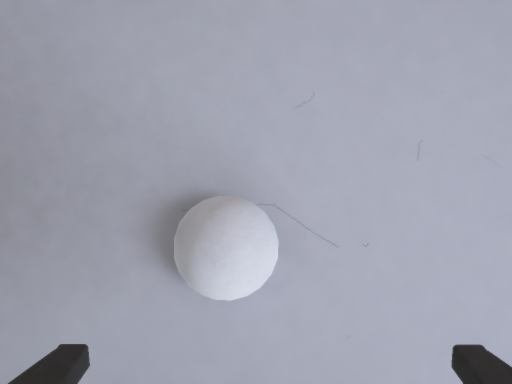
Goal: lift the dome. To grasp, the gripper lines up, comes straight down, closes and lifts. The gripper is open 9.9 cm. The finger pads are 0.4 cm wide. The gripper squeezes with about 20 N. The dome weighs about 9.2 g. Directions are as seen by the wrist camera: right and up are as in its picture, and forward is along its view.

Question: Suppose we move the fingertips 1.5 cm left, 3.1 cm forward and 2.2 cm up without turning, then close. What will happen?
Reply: It slips out of the fingers as they lift.
